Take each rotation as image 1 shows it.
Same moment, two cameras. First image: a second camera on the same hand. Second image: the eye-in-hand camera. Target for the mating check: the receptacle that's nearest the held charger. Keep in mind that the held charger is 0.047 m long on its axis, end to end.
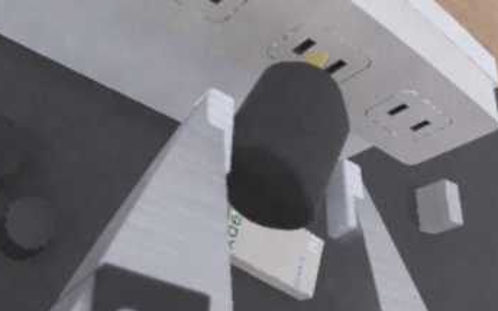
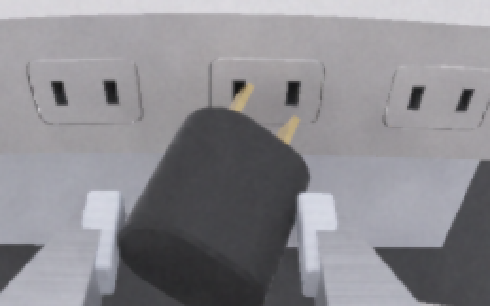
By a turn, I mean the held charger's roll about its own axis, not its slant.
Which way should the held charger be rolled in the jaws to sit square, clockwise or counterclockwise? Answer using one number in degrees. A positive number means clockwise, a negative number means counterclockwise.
-29.6
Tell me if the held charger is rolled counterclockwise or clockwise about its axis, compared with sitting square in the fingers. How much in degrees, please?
29.6 degrees clockwise
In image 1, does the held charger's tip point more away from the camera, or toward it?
Away
